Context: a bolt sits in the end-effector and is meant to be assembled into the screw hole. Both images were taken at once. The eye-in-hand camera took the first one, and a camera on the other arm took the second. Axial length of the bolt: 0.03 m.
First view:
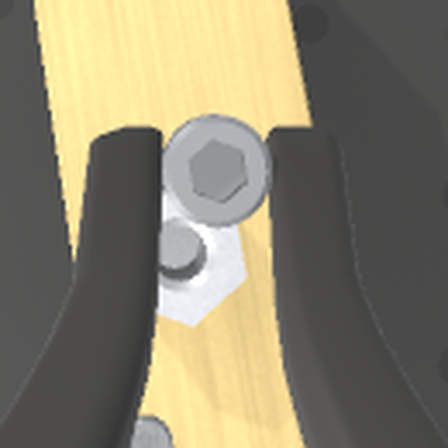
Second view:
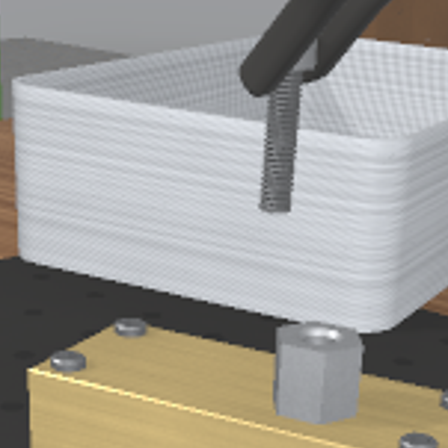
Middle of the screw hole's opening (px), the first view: [180, 254]
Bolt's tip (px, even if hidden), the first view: [194, 156]
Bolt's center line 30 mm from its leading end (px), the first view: [218, 171]
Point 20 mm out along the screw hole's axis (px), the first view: [188, 271]
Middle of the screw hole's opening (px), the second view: [319, 336]
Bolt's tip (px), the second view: [274, 209]
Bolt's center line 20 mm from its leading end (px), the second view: [284, 94]
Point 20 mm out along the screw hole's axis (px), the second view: [328, 228]
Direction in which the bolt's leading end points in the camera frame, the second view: [-0.09, 0.89, 0.45]
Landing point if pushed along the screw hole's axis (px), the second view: [268, 320]
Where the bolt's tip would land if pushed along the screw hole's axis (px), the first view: [184, 153]

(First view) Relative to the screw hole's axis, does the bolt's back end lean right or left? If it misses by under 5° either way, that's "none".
none

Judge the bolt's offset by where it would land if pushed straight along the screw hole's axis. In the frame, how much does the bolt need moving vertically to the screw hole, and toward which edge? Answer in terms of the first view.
11.8 mm, toward the bottom edge

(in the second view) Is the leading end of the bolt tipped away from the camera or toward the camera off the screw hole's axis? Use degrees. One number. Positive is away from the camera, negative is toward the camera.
0

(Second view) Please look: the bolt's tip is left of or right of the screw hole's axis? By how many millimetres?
Left, 9.6 mm

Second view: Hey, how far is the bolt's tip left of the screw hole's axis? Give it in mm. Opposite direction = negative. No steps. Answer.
9.6
